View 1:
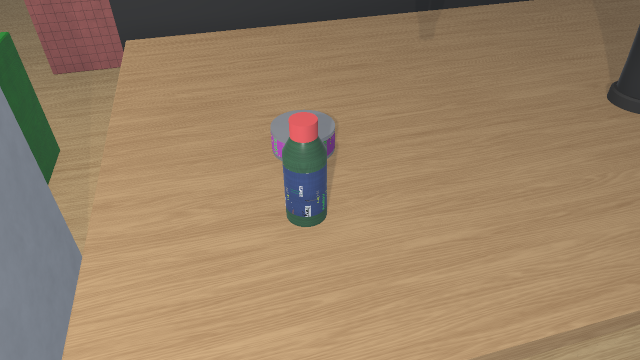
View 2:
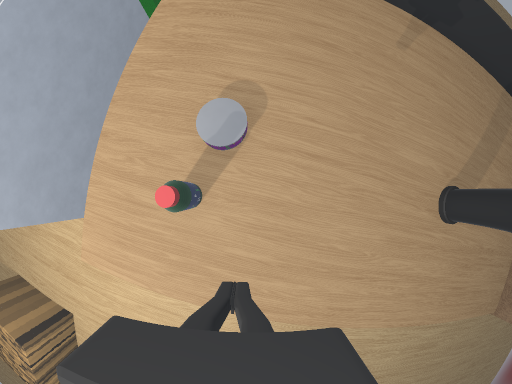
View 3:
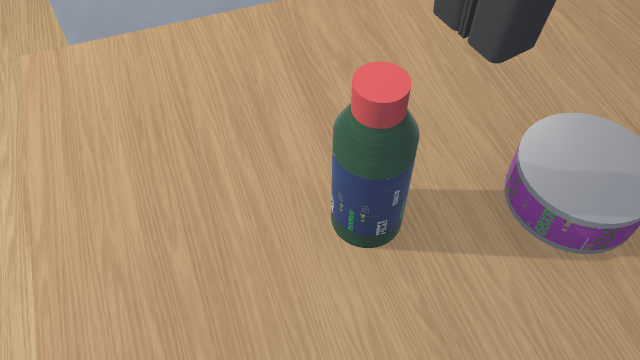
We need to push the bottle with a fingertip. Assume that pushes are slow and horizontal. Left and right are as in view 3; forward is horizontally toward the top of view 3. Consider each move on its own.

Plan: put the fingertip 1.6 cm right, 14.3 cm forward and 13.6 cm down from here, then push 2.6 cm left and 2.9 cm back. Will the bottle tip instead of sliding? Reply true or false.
true

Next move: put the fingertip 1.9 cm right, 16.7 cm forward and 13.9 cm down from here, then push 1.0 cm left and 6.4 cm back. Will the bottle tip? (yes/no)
yes

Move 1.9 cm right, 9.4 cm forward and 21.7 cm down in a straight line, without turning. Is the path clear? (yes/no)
no
